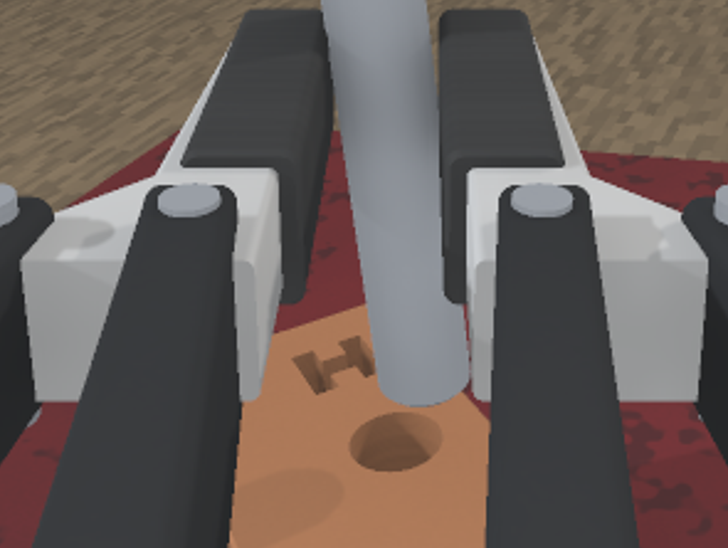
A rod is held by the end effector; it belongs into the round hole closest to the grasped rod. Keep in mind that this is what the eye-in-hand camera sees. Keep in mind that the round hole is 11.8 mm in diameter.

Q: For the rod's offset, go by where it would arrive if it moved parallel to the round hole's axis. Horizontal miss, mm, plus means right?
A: 4.4 mm
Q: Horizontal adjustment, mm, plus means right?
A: -4.4 mm
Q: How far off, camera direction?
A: 1.4 mm too close to the camera.
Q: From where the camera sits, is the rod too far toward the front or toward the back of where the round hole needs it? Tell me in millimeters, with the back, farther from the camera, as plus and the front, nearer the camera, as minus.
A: -1.4 mm
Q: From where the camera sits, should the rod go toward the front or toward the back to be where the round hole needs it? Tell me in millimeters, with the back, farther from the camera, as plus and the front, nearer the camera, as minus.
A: +1.4 mm
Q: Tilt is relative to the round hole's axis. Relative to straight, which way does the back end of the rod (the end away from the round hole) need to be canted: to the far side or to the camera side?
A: Far side
